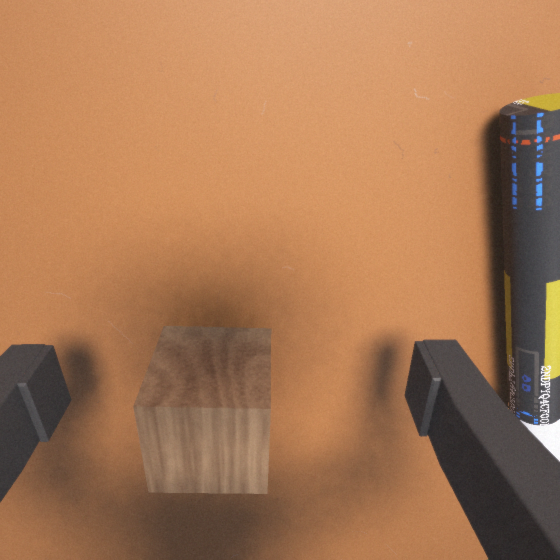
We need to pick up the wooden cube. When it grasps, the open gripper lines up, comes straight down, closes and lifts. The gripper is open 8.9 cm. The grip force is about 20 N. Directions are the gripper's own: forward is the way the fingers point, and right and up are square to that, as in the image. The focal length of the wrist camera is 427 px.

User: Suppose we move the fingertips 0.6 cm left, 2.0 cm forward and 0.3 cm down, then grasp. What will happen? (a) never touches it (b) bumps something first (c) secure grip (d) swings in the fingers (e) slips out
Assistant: c

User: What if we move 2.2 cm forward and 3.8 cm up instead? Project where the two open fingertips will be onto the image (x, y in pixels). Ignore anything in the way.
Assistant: (63, 203) and (406, 200)

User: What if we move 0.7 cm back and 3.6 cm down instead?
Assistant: (84, 486) and (397, 481)

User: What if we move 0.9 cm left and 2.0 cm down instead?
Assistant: (48, 427) and (365, 423)
